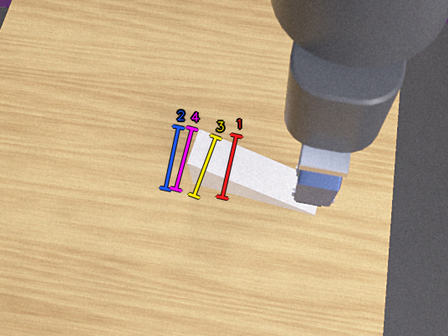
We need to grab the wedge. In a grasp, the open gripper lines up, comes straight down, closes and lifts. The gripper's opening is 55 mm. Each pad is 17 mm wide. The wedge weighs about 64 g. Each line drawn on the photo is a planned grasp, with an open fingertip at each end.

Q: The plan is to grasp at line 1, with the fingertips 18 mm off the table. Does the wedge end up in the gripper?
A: Yes.
